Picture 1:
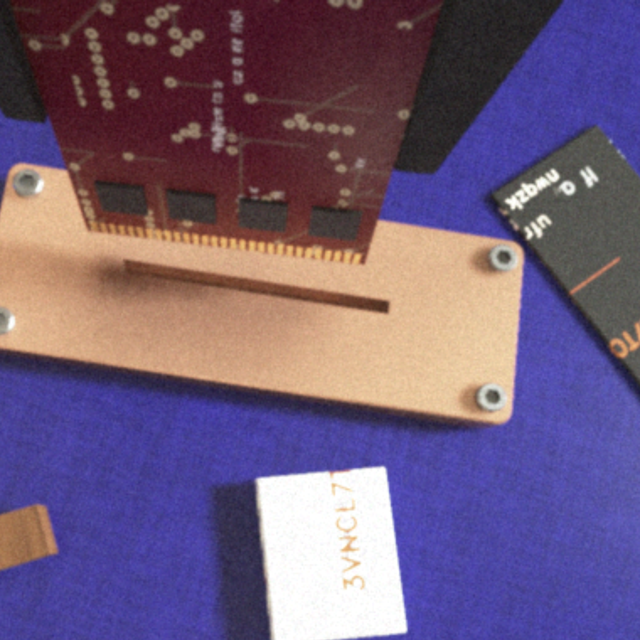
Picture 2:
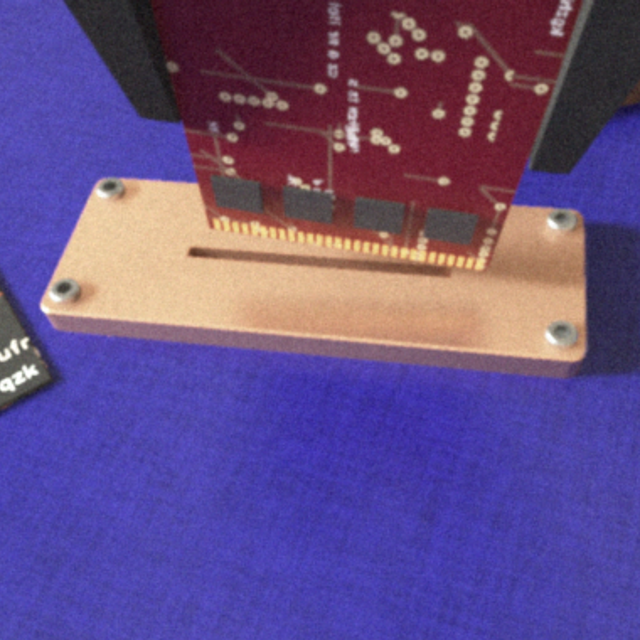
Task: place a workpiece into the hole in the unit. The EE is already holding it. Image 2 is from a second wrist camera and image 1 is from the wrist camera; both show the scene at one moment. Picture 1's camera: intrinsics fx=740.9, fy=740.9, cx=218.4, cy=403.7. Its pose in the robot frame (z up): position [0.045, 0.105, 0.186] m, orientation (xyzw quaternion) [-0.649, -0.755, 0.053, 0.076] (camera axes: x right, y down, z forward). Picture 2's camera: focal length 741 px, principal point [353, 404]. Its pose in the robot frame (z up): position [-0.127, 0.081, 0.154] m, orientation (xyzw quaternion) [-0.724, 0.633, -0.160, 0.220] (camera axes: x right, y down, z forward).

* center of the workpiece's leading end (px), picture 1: [224, 245]
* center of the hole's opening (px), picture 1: [256, 286]
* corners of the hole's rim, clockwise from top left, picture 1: [122, 258], [390, 300], [388, 314], [120, 272]
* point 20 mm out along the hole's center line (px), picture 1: [265, 253]
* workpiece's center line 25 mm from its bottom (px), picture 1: [221, 169]
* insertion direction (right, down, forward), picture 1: [-0.05, 0.18, 0.98]
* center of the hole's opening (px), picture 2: [317, 261]
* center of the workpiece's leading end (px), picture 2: [347, 247]
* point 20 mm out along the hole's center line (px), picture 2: [308, 195]
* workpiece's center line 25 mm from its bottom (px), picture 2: [351, 170]
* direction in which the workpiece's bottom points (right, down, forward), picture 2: [-0.03, 0.36, 0.93]
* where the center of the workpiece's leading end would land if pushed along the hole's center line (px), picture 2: [350, 279]
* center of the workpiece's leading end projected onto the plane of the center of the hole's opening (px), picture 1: [222, 262]

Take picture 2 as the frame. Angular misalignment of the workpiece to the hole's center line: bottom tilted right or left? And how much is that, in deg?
3° left

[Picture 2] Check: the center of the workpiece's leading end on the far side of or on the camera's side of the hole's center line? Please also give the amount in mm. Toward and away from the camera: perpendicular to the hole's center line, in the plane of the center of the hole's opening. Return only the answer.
6 mm to the camera's side

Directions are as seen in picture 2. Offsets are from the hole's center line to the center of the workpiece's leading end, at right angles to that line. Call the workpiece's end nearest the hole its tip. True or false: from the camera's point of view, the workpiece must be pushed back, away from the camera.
True

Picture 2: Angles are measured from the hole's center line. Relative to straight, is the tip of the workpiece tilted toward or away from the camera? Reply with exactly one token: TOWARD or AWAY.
AWAY
